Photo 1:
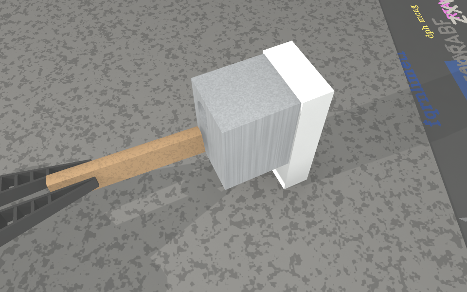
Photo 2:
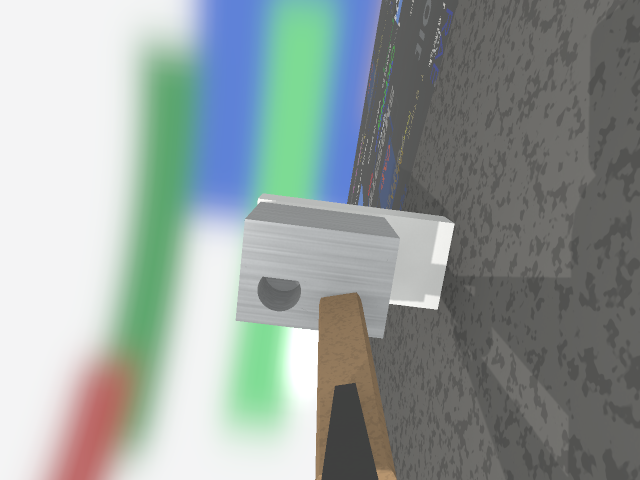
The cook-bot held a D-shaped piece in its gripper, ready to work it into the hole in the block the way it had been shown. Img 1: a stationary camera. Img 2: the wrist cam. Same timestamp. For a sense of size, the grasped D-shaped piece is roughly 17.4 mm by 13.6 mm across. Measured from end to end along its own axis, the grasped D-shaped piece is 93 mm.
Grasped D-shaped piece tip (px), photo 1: (201,139)
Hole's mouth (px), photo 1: (203,115)
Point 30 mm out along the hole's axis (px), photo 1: (154,133)
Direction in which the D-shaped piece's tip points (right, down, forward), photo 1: [0.92, -0.32, 0.21]
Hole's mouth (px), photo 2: (279,290)
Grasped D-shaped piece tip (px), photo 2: (340,306)
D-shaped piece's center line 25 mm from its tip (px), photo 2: (343,335)
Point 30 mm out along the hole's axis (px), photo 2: (271,320)
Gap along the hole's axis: 0.002 m
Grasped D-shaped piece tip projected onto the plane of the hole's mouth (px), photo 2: (340,304)
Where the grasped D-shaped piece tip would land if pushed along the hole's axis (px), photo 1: (204,137)
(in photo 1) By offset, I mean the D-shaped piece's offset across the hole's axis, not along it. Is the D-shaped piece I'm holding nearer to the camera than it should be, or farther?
It's farther than it should be.
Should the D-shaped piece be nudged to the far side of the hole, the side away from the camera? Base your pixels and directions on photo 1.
No
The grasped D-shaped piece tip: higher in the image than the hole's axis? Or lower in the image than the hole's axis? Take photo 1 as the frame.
Lower
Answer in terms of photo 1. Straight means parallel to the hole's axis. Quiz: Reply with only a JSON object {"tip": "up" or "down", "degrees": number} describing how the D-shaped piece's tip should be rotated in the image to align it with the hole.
{"tip": "up", "degrees": 2}
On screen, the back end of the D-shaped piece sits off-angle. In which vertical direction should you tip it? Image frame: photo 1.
Down
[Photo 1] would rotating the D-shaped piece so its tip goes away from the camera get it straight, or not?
yes
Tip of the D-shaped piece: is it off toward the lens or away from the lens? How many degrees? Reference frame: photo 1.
Toward the lens, 2°
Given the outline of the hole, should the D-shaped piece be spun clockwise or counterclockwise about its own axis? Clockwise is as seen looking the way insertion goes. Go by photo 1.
Clockwise
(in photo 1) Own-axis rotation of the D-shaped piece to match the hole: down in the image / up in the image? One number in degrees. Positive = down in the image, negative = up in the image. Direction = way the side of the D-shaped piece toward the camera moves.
17
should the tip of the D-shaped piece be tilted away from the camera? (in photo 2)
yes
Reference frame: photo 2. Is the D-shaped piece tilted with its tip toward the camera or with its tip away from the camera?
It's tilted 3° with its tip toward the camera.
